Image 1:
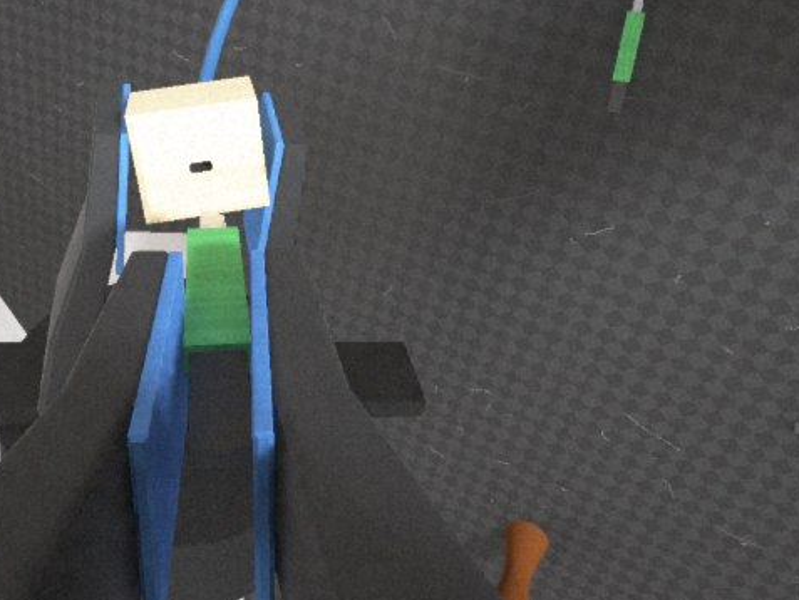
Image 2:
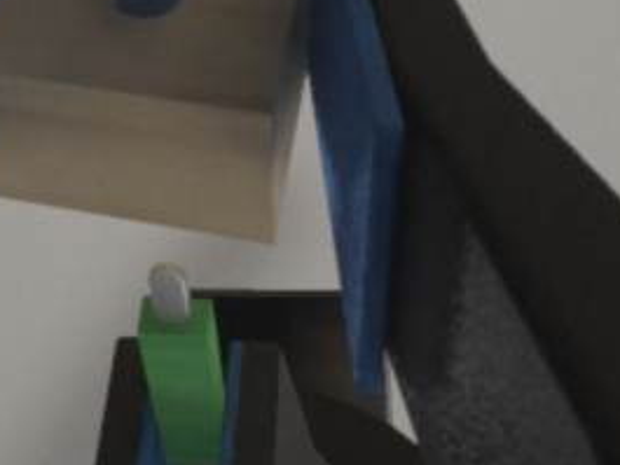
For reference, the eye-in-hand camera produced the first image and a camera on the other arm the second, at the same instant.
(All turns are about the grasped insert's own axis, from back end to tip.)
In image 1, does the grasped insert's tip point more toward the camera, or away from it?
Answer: Away
